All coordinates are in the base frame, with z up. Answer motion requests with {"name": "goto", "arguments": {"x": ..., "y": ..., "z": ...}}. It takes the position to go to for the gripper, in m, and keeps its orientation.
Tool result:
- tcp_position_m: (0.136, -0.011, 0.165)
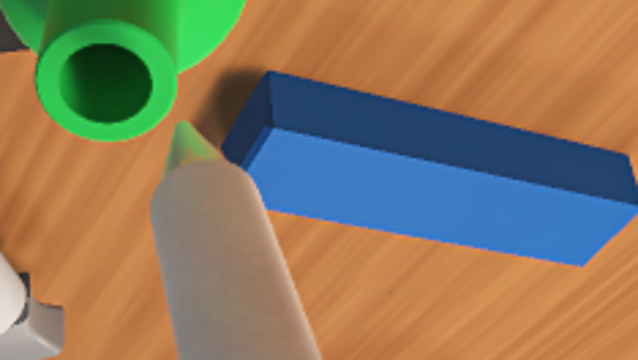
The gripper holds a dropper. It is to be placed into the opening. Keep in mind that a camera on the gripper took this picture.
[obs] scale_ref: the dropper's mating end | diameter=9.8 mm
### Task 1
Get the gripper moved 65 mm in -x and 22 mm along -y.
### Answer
{"name": "goto", "arguments": {"x": 0.071, "y": -0.033, "z": 0.165}}
